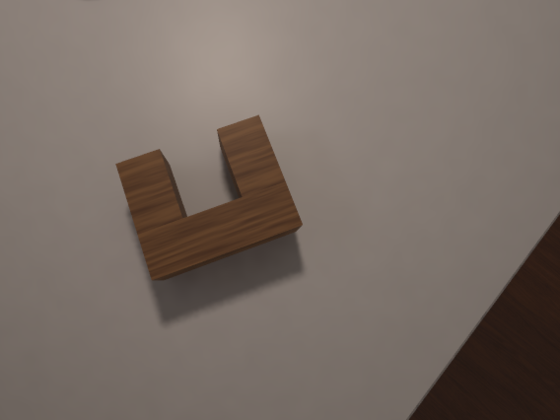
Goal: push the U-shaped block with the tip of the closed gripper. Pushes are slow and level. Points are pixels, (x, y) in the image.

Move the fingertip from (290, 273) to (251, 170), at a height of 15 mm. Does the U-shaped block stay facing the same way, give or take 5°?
No.
